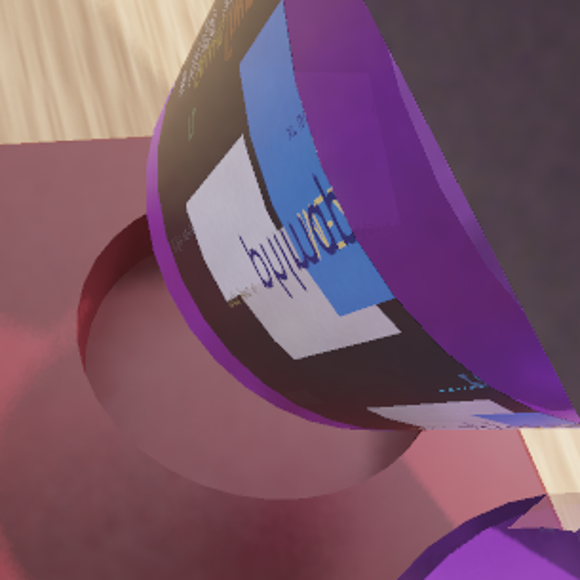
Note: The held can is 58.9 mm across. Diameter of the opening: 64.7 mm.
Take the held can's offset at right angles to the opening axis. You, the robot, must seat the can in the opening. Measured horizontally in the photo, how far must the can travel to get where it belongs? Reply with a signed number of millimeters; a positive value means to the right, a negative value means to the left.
-9.0 mm
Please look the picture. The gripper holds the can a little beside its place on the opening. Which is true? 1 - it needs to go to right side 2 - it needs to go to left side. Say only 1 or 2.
2
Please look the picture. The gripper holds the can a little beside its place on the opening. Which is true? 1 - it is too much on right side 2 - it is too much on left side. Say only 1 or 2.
1
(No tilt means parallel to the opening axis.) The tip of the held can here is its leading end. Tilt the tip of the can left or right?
Right
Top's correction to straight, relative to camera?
21° away from the camera.
